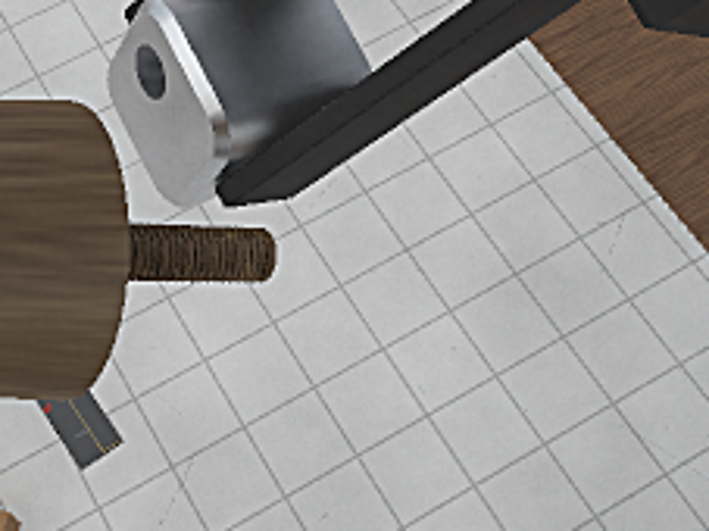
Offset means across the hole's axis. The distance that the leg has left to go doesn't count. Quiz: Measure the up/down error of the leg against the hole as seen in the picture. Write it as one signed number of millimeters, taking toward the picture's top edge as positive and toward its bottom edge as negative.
-24 mm
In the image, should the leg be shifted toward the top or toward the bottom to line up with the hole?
Toward the top
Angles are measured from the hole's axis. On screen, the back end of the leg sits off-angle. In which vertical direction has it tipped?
Up
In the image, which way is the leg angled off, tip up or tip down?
Tip down
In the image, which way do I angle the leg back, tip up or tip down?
Tip up
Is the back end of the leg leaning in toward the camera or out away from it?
toward
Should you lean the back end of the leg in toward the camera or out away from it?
away
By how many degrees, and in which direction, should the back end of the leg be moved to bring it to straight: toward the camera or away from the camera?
3°, away from the camera
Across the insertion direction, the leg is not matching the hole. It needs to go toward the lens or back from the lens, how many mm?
Back from the lens, 24 mm.
